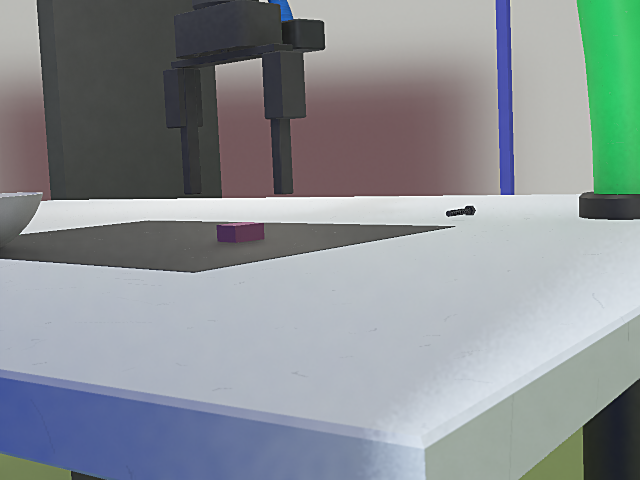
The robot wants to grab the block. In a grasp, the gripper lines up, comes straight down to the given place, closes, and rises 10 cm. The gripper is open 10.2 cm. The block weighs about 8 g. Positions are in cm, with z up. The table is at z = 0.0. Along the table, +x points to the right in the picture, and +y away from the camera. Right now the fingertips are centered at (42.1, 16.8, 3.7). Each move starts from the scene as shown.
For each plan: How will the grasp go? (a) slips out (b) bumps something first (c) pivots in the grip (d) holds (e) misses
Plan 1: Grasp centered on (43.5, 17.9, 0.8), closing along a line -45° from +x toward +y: d
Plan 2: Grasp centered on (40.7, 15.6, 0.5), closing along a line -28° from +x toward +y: a
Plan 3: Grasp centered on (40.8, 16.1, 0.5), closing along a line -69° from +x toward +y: a
